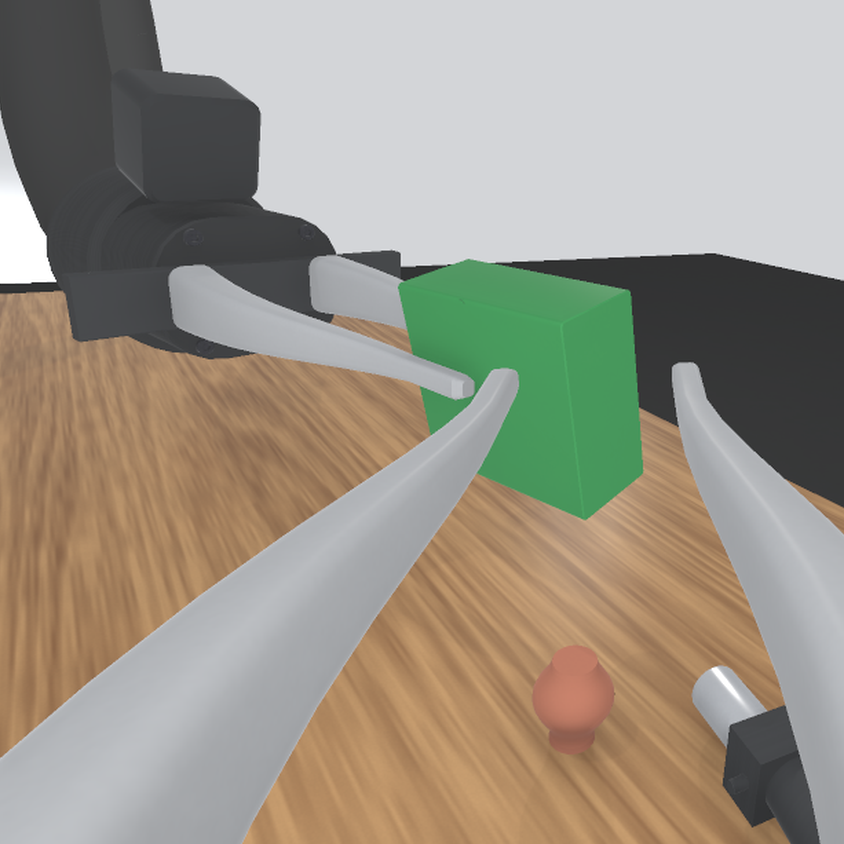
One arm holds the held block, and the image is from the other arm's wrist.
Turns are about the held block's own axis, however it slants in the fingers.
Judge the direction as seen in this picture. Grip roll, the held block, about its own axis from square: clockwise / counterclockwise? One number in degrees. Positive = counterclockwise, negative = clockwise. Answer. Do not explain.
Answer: 11
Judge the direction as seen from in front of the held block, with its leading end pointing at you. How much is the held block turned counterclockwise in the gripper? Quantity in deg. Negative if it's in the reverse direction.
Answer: 11
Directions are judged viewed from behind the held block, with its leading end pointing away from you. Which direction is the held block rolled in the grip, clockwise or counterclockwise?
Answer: clockwise
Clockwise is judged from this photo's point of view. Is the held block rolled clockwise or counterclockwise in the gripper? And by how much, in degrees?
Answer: 11° counterclockwise
